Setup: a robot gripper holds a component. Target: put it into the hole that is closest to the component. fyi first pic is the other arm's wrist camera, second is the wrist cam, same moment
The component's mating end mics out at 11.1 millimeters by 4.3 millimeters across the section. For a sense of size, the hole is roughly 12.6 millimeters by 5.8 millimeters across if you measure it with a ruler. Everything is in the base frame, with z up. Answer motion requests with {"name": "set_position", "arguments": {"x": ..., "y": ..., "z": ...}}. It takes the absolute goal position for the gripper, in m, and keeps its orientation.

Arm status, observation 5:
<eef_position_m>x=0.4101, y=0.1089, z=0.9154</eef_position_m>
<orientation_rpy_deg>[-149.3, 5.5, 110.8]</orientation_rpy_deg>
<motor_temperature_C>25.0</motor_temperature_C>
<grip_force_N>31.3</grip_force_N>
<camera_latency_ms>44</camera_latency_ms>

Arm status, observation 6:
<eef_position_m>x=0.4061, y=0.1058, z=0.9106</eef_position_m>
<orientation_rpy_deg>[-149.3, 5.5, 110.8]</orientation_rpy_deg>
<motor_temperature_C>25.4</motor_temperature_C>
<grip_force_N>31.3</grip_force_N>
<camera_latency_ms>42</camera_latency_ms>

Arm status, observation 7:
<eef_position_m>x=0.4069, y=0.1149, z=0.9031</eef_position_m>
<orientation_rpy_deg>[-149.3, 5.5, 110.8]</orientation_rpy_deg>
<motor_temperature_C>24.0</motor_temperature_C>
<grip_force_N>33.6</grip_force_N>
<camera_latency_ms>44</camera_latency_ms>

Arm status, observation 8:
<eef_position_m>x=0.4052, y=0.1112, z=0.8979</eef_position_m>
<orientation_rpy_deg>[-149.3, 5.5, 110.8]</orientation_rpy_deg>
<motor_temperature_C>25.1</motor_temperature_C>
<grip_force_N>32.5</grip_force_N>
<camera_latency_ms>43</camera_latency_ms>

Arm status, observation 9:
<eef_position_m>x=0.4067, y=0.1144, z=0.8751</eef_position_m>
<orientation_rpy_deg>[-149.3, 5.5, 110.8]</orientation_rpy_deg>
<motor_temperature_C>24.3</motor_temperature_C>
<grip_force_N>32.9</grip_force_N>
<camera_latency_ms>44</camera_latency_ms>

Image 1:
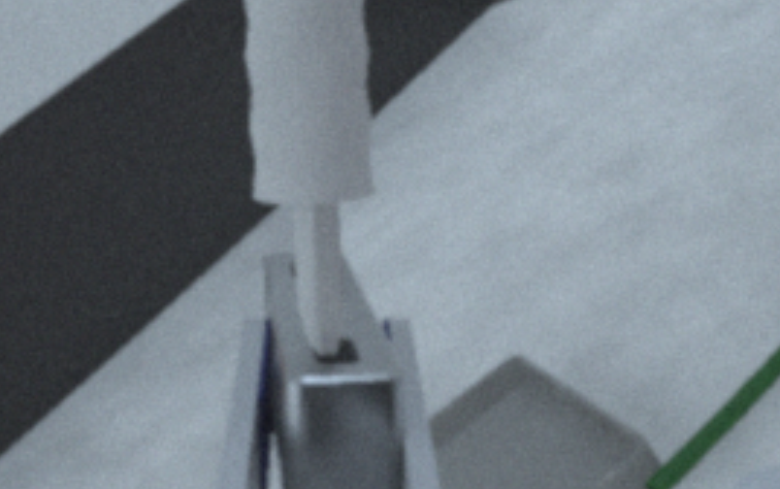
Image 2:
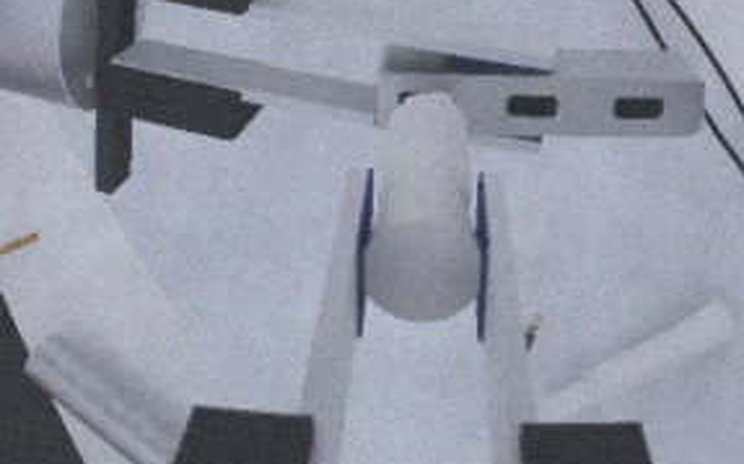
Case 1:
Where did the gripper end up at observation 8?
x=0.4052, y=0.1112, z=0.8979
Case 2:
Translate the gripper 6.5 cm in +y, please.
{"name": "set_position", "arguments": {"x": 0.4067, "y": 0.1794, "z": 0.8751}}
